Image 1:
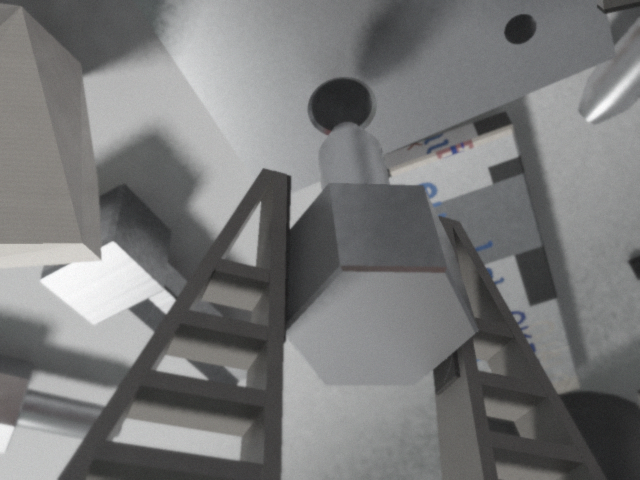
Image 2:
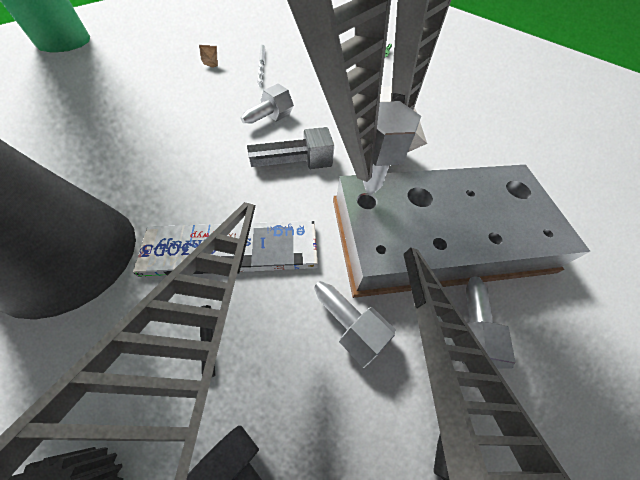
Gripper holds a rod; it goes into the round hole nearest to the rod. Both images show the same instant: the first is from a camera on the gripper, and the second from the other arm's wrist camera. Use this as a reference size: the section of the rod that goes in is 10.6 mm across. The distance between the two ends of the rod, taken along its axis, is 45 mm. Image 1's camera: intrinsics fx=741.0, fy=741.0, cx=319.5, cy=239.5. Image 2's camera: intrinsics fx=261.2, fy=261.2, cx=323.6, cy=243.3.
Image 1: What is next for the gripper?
It's lined up and straight, so slide it straight in.
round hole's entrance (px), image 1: [342, 108]
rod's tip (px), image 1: [346, 135]
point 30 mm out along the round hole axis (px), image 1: [360, 213]
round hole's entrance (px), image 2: [367, 201]
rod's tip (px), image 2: [370, 190]
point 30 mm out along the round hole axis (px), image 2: [379, 161]
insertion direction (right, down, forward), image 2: [-0.06, 0.51, 0.86]
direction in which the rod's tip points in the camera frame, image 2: [-0.06, 0.51, 0.86]
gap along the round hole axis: 8.8 mm
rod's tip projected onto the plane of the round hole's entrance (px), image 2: [367, 200]
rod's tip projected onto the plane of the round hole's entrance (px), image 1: [341, 107]
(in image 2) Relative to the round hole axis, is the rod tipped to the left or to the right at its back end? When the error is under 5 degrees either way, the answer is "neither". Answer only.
neither
